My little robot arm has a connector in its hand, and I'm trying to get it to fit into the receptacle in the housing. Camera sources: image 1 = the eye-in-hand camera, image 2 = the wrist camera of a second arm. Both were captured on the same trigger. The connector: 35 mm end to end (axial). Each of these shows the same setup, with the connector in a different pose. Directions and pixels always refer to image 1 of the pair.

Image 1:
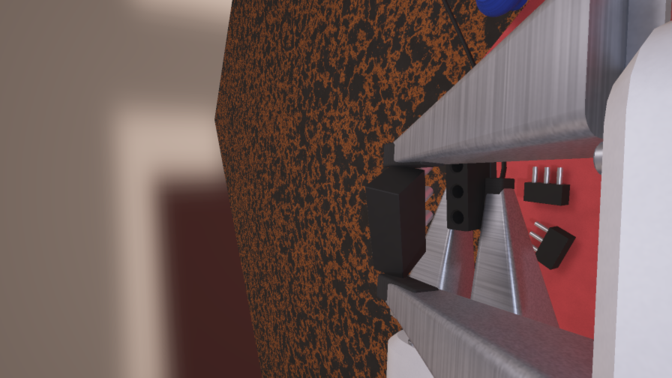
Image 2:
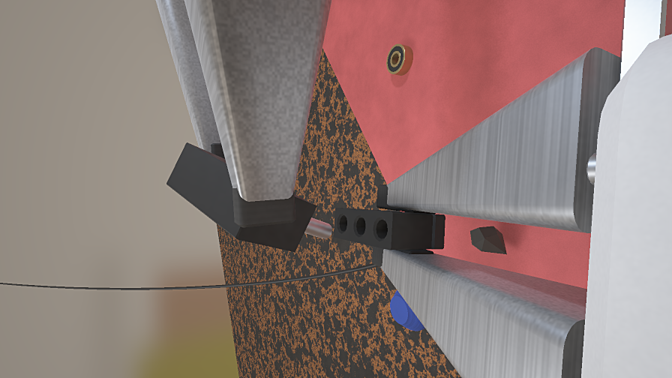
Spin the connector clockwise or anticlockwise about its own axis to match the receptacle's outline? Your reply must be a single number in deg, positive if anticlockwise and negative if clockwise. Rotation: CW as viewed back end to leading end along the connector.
16
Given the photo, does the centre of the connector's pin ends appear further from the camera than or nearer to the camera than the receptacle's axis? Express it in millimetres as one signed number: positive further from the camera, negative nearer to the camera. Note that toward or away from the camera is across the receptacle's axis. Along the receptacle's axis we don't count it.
-2.6
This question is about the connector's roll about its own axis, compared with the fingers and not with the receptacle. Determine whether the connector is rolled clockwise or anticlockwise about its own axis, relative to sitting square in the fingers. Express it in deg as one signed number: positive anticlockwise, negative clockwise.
-11
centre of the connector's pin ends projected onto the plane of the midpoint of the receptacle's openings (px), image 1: [461, 188]

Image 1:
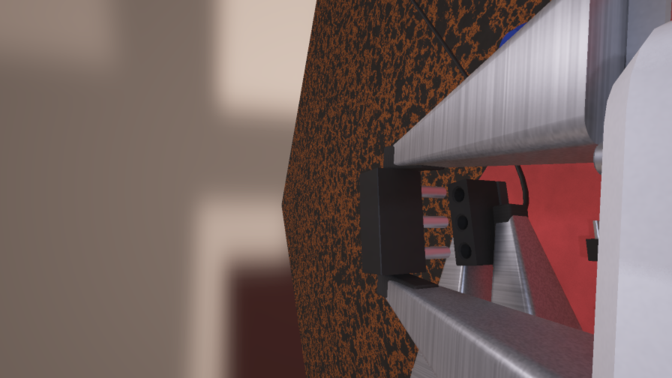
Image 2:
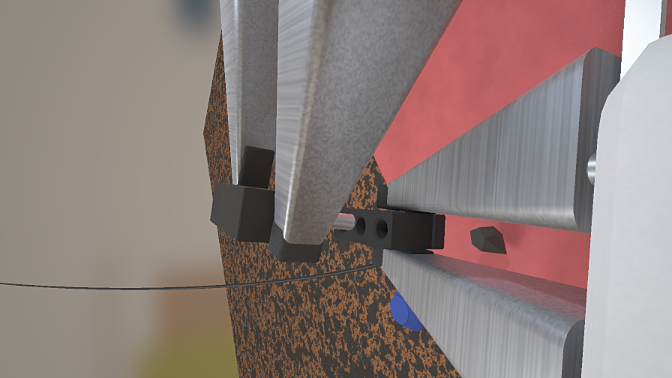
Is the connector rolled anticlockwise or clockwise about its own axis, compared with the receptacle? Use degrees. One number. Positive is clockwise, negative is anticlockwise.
3
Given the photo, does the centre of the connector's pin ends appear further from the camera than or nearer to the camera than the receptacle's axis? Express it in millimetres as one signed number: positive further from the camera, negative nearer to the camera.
-2.7
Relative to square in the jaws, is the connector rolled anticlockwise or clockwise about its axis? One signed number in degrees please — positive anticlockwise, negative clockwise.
9
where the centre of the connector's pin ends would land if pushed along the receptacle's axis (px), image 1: [465, 222]

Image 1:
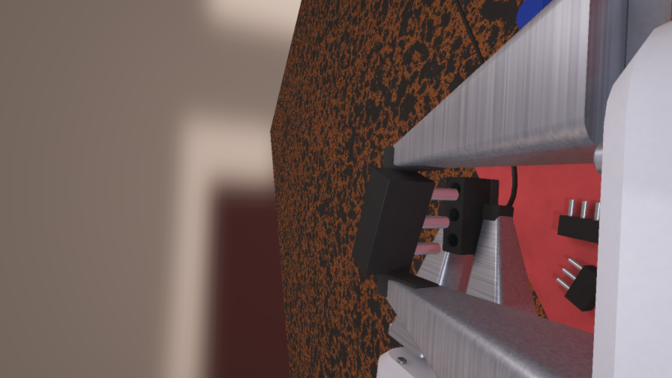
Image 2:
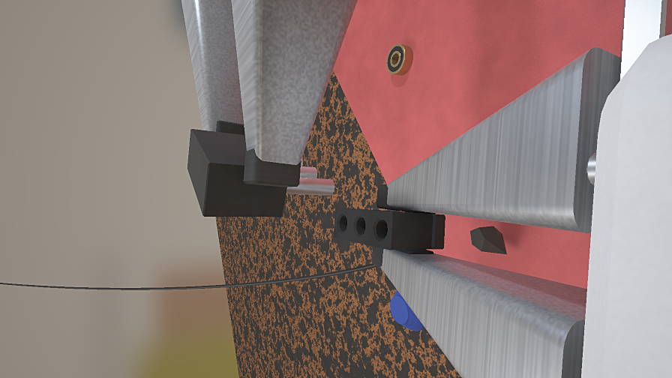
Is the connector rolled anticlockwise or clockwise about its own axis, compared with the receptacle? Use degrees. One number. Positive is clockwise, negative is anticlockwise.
21
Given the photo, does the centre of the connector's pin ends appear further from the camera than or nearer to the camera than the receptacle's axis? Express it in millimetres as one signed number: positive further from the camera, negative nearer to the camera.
-15.9
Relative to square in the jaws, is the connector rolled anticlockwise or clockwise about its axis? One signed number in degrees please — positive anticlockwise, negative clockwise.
-21
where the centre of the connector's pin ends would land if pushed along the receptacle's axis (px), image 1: [480, 222]

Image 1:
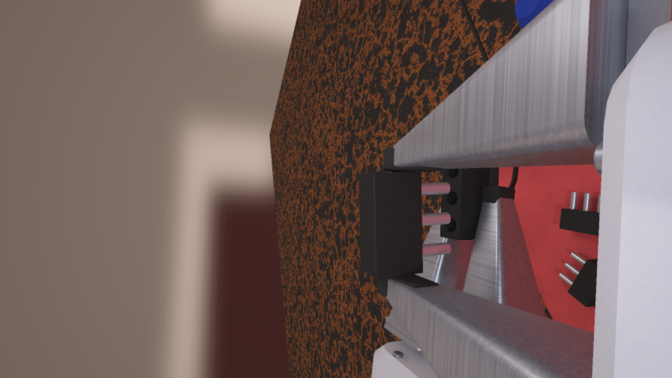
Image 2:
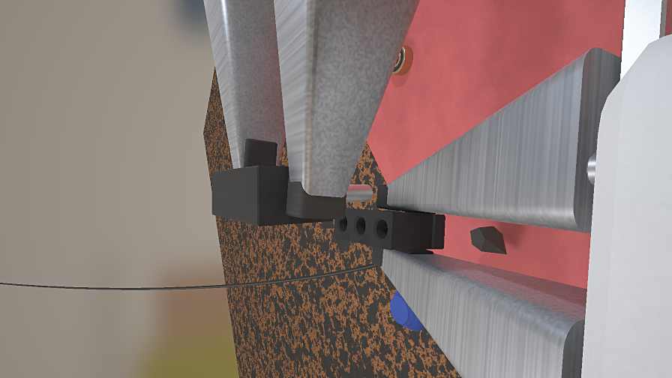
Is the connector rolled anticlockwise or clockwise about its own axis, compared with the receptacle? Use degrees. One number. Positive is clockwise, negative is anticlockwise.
1
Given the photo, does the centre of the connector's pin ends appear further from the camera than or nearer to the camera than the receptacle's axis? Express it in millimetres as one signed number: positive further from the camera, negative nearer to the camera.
-10.7
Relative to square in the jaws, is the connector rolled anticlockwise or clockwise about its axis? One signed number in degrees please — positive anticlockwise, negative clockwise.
0
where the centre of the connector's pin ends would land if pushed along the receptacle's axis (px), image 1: [469, 218]

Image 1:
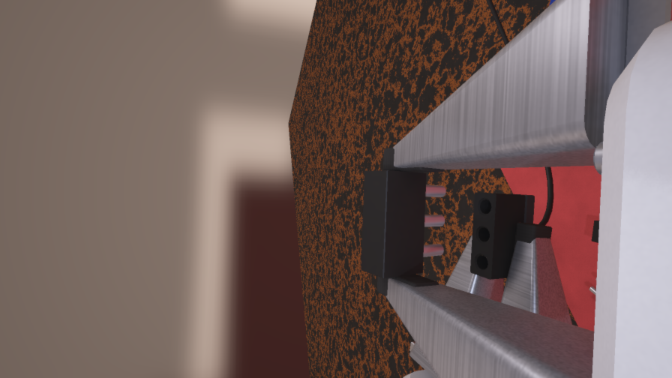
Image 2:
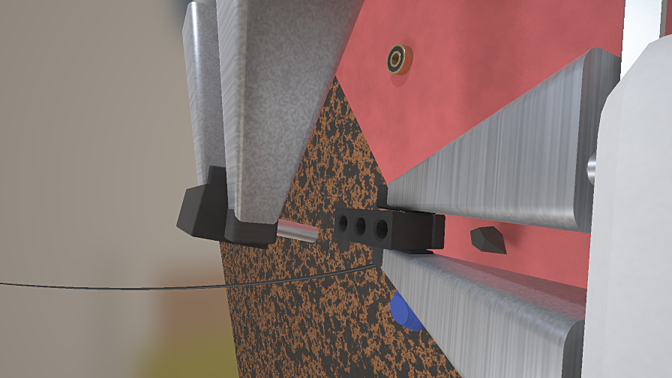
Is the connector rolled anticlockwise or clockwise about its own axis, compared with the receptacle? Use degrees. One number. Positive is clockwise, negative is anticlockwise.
-1
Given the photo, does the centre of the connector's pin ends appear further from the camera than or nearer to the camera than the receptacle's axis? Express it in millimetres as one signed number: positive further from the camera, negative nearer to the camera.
2.1
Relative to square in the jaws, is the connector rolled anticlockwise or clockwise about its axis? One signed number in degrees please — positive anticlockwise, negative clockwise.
0
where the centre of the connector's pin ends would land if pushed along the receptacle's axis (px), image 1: [478, 220]

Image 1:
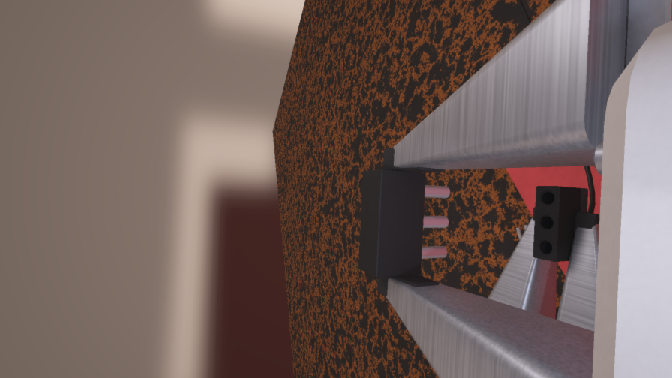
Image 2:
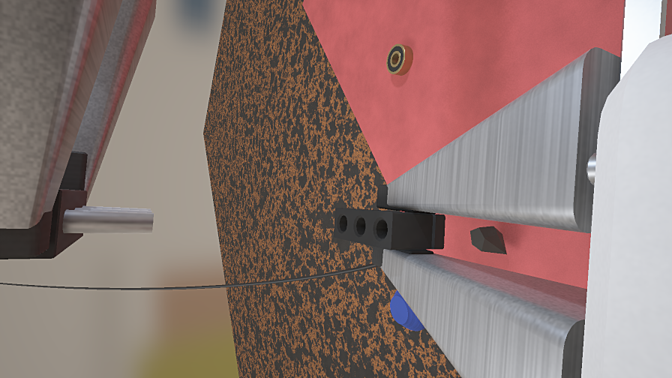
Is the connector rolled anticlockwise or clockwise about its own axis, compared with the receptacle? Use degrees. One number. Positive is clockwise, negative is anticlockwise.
0
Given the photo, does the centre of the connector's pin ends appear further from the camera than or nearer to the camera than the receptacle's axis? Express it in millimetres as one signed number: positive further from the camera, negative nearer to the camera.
0.0
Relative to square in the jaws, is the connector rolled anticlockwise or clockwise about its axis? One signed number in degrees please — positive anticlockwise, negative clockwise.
0
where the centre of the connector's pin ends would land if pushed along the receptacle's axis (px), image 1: [545, 222]
